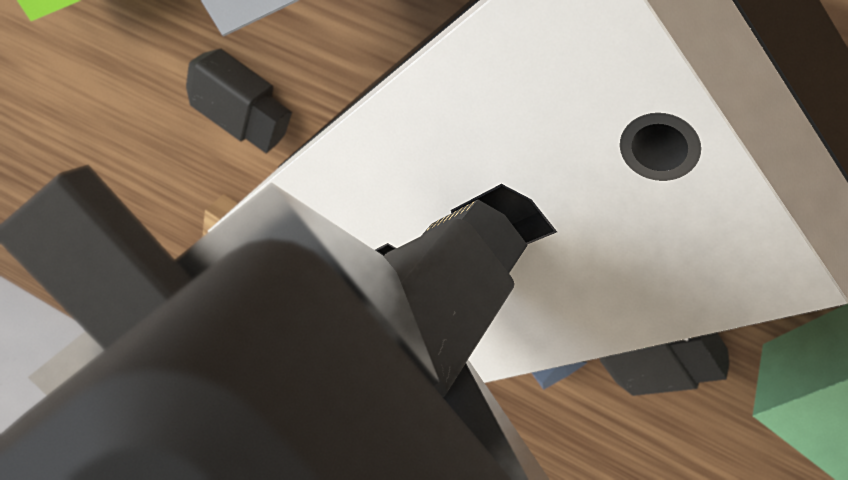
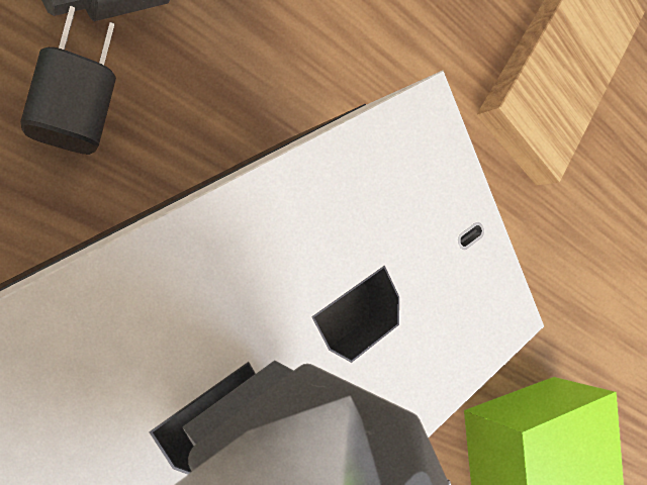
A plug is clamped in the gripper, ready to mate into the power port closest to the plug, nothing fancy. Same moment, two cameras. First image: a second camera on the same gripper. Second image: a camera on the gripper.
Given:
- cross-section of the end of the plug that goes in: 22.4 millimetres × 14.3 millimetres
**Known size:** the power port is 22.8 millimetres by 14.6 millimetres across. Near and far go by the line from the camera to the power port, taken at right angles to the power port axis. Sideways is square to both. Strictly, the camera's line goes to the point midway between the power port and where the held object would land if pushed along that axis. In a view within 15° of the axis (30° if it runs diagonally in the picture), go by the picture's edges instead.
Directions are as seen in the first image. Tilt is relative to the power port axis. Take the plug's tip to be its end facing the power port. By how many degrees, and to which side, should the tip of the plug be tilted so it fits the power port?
3° to the left
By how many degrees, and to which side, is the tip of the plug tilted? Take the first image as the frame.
3° to the right
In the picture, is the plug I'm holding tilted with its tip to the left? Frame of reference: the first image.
No
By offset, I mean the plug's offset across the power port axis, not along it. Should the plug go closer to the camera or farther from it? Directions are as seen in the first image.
Closer
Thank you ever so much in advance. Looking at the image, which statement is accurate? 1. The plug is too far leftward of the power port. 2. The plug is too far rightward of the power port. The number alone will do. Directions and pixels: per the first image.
1
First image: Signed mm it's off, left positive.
2.8 mm
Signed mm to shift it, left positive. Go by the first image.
-2.8 mm
